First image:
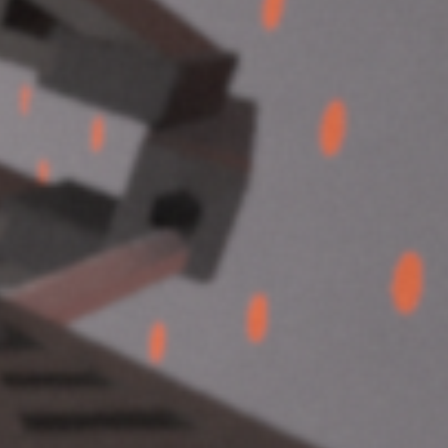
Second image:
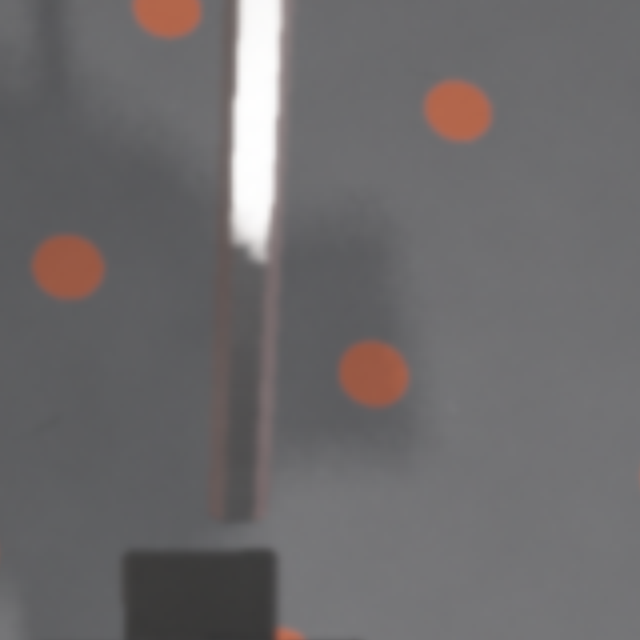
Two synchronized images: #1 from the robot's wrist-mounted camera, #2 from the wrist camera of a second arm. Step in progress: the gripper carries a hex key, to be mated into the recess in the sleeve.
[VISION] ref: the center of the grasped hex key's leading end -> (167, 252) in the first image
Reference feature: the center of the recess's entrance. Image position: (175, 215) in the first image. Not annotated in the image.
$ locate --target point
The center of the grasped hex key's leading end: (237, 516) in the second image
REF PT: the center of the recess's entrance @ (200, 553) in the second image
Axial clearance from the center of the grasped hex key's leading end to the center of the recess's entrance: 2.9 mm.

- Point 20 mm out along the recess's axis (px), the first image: (160, 269)
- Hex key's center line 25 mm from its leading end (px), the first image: (51, 303)
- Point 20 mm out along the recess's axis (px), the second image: (199, 291)
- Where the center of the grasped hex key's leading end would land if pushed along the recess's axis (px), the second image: (237, 553)
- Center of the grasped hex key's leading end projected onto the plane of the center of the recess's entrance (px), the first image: (169, 245)

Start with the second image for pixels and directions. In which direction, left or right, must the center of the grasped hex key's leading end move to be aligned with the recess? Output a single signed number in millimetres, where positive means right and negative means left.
-3

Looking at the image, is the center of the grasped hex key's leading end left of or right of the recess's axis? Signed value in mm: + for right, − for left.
3

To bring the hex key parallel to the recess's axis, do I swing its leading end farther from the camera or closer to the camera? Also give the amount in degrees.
Closer, 19°

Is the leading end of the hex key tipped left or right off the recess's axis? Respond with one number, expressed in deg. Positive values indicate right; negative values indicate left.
-2

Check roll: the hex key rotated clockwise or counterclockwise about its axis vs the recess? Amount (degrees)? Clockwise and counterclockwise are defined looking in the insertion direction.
Counterclockwise, 2°
